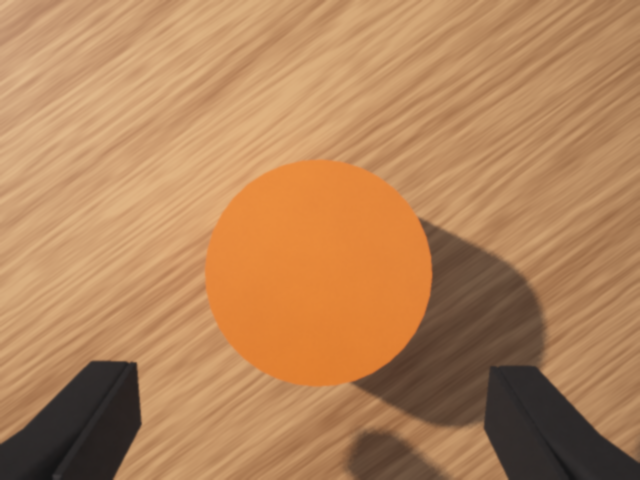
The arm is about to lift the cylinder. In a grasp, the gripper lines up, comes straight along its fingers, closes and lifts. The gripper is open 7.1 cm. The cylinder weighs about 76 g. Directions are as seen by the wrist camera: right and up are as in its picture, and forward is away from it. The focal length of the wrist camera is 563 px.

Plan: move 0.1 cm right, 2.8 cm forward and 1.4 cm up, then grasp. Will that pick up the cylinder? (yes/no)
yes

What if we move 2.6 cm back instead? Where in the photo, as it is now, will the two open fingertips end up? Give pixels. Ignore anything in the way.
(87, 437) and (534, 442)

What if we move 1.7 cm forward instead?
(162, 374) and (465, 377)

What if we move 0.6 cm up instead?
(139, 363) and (486, 367)
